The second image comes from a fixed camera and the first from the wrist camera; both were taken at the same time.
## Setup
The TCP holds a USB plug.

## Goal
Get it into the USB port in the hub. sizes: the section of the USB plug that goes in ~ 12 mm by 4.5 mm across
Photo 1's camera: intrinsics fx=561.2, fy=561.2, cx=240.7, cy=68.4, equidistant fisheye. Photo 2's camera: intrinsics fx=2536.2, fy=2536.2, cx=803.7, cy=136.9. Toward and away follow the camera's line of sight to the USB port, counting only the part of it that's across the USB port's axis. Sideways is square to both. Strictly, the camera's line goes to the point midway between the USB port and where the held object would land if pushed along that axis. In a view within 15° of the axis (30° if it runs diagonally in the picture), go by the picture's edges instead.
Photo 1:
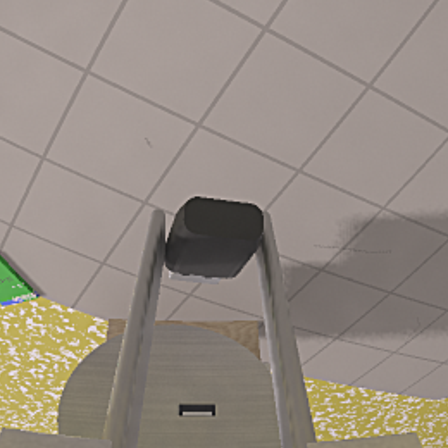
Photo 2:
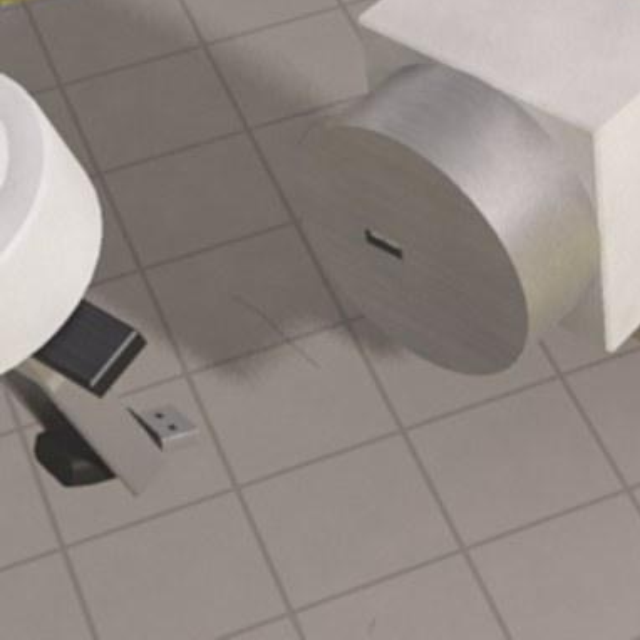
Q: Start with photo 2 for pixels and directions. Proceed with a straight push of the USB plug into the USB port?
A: No. Tilt the USB plug's tail end 22° toward the bottom of the picture and 11° to the far side, pivoting on its leading end. Shift the USB plug 0.18 cm toward the top of the picture and 0.25 cm to the near side. Then slide it straight in.
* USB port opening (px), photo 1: [197, 410]
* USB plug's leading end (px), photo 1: [193, 273]
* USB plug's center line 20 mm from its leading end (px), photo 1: [208, 246]
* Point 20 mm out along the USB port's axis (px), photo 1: [196, 383]
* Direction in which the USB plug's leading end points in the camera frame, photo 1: [-0.23, 0.61, 0.76]
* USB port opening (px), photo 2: [383, 244]
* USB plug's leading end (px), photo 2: [184, 424]
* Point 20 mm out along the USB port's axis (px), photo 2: [330, 290]
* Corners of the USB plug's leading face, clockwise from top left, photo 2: [171, 403], [201, 429], [197, 445], [168, 418]
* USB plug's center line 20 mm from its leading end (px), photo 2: [112, 444]
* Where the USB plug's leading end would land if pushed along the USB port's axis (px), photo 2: [384, 253]
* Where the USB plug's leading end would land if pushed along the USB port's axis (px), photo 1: [197, 402]
